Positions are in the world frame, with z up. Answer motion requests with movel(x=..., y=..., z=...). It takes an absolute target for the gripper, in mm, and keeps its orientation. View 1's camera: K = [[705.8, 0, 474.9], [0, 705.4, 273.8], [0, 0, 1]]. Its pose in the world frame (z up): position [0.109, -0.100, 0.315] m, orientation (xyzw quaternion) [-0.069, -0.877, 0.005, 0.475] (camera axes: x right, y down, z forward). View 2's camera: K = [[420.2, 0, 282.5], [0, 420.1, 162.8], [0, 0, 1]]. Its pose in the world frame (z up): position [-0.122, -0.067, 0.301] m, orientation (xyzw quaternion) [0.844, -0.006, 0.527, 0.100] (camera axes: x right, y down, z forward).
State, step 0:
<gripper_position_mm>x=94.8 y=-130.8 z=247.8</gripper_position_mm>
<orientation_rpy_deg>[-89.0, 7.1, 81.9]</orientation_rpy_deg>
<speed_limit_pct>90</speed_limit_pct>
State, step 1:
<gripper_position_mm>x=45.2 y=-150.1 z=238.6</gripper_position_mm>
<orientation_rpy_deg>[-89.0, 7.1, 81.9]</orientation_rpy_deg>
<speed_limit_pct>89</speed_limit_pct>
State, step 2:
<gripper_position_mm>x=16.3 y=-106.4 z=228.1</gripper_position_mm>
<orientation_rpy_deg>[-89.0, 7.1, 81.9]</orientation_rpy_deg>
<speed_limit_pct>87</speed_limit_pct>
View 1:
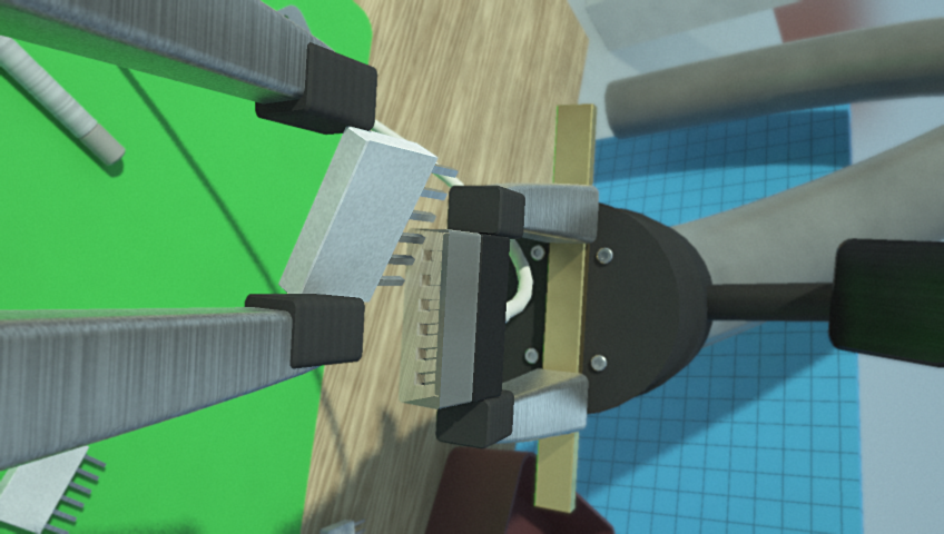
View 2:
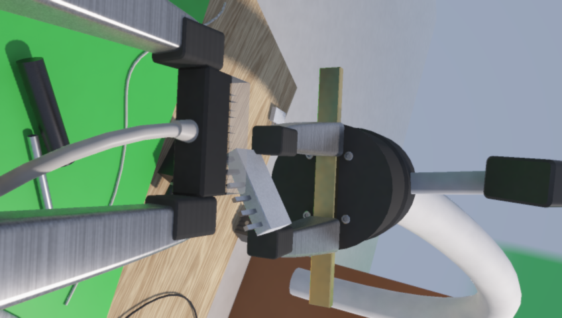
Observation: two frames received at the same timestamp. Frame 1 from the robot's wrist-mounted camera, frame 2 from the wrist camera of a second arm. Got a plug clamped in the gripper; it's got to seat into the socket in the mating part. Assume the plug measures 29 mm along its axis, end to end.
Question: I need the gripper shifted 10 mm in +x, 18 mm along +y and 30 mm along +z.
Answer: movel(x=26.3, y=-88.4, z=258.1)
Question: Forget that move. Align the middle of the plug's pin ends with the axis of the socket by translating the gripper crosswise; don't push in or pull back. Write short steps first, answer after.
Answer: Now at x=16.3 y=-106.4 z=228.1
Move by x=2.6 y=17.9 z=-2.2
x: 16.3 + 2.6 = 18.9
y: -106.4 + 17.9 = -88.5
z: 228.1 - 2.2 = 225.9
Answer: movel(x=18.9, y=-88.5, z=225.9)
